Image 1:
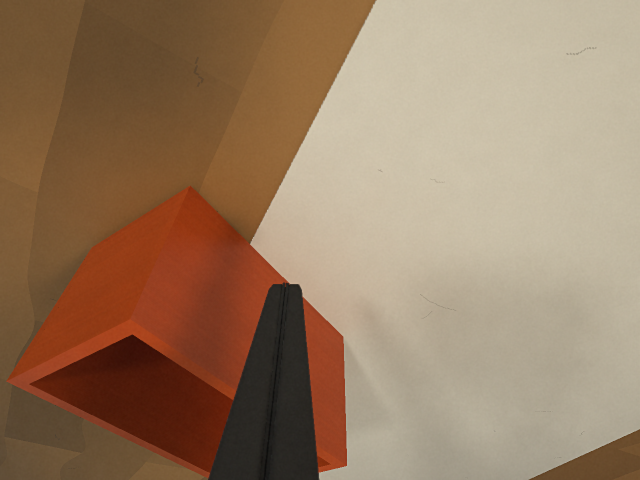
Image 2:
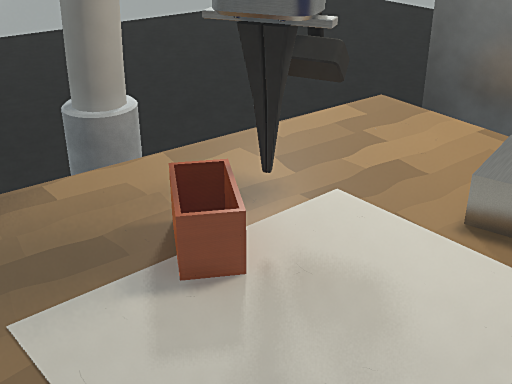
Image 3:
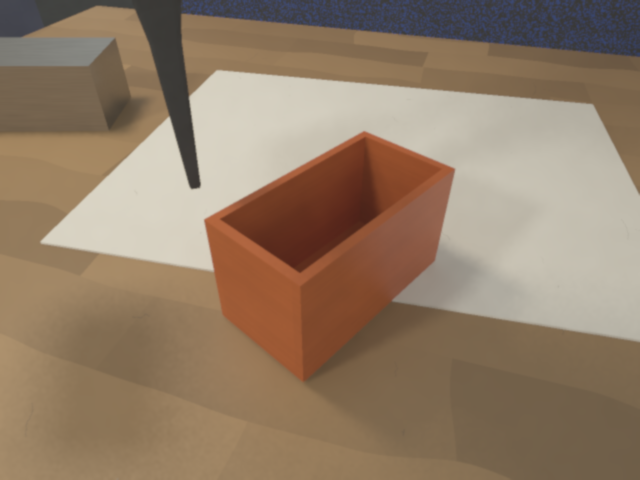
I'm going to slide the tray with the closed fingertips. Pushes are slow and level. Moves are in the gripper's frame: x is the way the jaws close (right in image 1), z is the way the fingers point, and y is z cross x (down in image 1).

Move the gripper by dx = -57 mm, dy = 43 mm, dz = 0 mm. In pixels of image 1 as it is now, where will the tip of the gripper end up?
[105, 387]

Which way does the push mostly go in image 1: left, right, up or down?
left

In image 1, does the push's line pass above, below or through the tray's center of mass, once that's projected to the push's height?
Above it

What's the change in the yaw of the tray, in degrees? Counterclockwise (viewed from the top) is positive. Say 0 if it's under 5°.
42

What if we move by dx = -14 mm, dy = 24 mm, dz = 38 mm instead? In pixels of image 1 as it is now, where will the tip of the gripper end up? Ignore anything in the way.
[258, 254]

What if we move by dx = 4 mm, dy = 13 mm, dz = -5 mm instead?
[304, 342]

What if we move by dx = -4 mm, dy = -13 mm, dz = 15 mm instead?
[268, 204]
